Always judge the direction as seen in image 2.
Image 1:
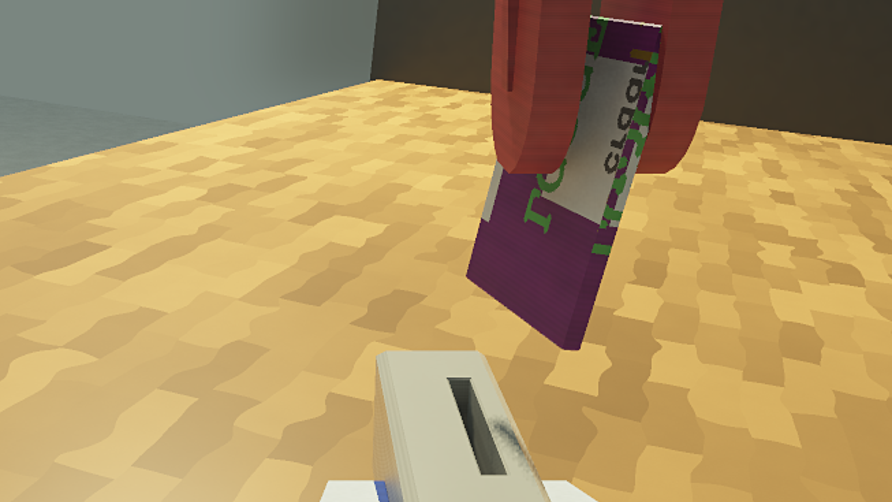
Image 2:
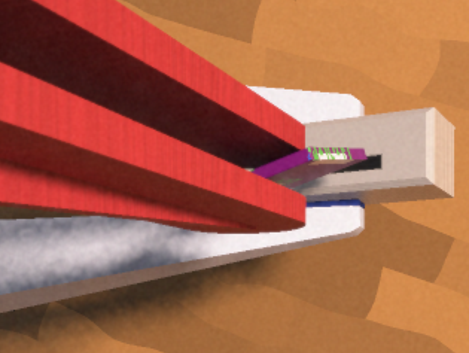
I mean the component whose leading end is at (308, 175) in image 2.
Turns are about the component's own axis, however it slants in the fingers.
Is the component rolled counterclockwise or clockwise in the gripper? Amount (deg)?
counterclockwise, 15°
